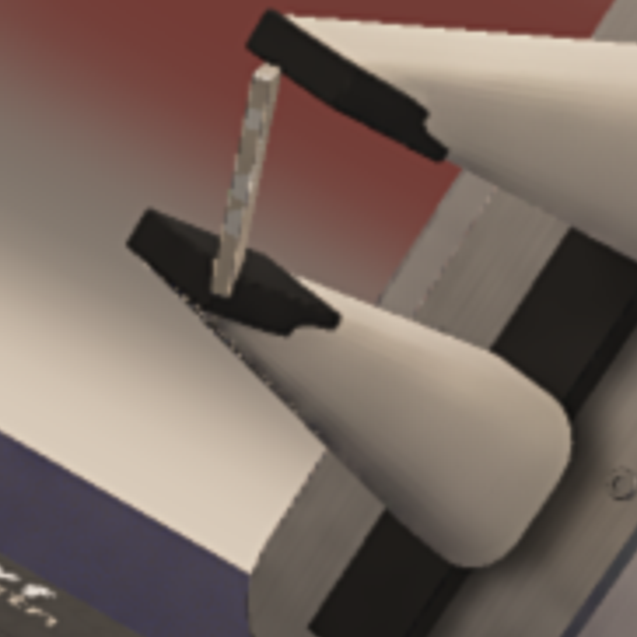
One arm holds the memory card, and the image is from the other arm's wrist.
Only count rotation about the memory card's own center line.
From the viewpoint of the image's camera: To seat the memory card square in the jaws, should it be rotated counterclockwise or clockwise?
clockwise

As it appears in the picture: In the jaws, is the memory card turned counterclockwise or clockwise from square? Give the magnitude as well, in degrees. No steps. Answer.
counterclockwise, 20.2°

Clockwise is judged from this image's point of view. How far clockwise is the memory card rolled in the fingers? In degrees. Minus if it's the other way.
-20.2

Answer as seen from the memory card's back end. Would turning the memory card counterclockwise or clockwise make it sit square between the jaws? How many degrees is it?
counterclockwise, 20.2°
